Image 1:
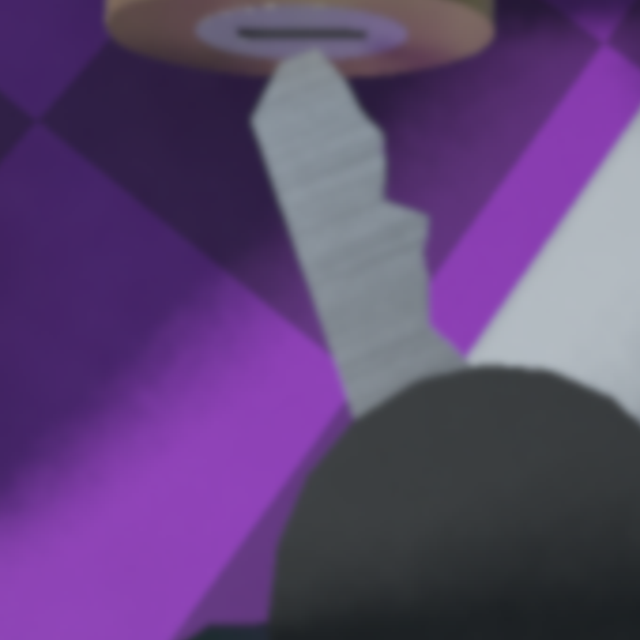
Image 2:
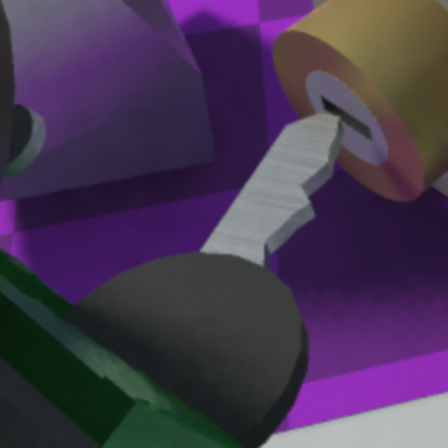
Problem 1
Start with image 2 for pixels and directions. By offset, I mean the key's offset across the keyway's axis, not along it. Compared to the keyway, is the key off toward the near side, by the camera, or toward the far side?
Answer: Toward the near side, 1 mm.
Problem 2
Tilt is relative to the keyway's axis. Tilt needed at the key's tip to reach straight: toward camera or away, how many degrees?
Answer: Toward, 14°
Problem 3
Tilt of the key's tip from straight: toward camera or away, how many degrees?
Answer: Away, 14°
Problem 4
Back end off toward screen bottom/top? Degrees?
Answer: Toward screen bottom, 16°
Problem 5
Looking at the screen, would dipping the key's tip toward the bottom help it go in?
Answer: Yes
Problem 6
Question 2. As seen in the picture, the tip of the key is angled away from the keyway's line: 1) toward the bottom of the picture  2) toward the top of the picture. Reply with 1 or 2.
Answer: 2
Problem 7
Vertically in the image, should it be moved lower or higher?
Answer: Lower
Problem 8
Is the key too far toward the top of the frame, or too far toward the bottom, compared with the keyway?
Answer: Too far toward the top
